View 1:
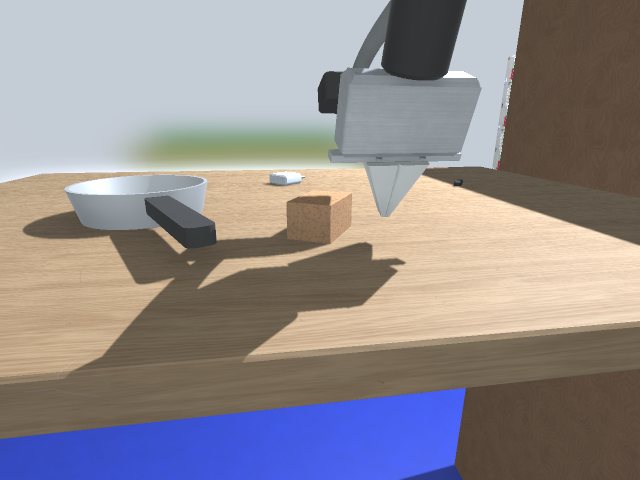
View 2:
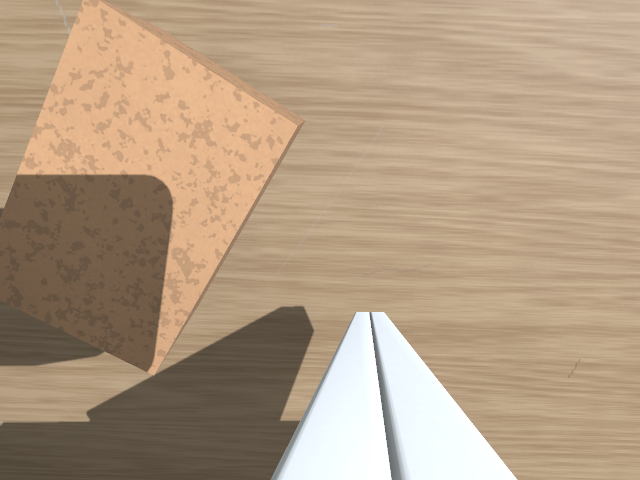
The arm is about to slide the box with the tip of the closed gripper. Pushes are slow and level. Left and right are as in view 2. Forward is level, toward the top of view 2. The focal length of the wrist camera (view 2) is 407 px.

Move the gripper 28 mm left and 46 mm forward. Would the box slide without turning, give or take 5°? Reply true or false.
false

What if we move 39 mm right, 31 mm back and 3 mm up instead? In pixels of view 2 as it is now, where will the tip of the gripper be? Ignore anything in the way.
[518, 439]

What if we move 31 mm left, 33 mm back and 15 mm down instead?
[255, 396]
